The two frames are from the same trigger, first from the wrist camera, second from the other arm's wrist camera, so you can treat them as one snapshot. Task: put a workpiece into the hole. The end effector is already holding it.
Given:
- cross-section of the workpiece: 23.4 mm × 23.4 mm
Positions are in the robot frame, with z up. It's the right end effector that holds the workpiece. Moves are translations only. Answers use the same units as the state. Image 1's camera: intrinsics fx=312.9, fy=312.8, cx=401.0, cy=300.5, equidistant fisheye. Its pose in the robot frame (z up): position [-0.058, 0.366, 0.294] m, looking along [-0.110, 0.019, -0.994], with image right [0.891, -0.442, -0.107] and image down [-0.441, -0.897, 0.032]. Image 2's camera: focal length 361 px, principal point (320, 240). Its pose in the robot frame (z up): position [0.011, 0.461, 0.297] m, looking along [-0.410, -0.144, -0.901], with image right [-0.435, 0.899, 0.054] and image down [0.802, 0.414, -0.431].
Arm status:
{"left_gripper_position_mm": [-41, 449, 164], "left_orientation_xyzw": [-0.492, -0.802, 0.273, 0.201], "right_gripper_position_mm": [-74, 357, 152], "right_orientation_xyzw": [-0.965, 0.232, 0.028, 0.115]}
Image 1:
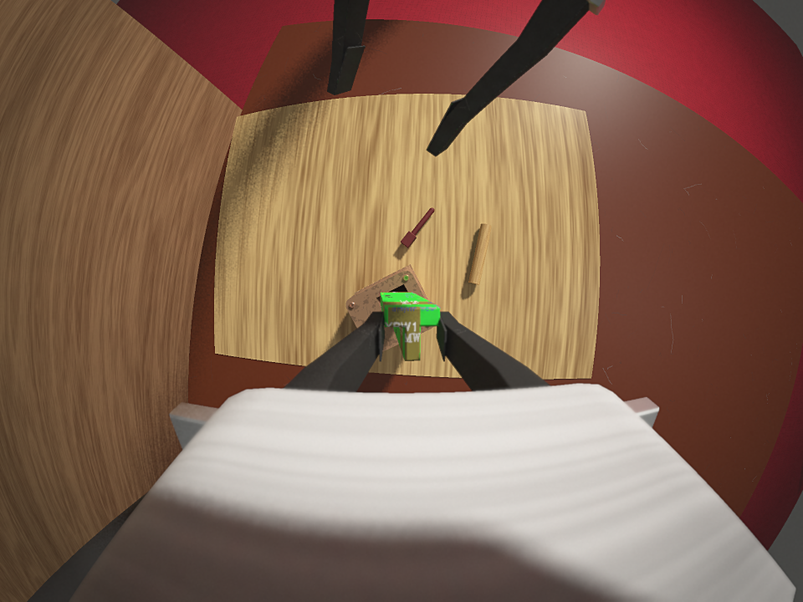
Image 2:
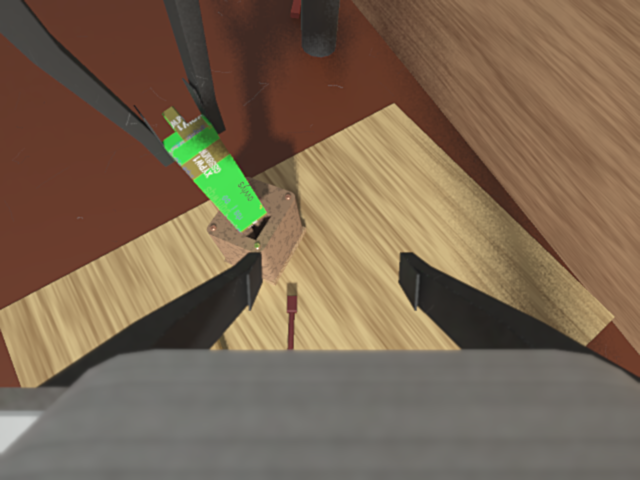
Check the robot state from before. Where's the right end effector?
[-74, 357, 152]
